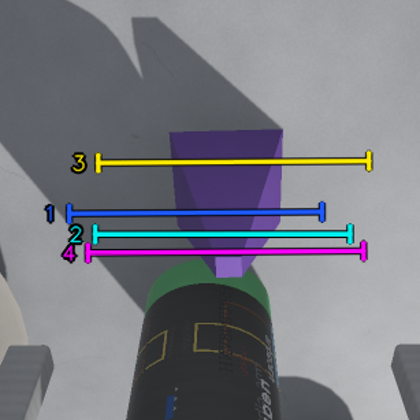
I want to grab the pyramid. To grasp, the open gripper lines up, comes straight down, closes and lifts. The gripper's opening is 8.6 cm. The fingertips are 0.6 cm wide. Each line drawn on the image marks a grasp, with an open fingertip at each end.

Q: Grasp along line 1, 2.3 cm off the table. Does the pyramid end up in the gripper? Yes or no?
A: Yes
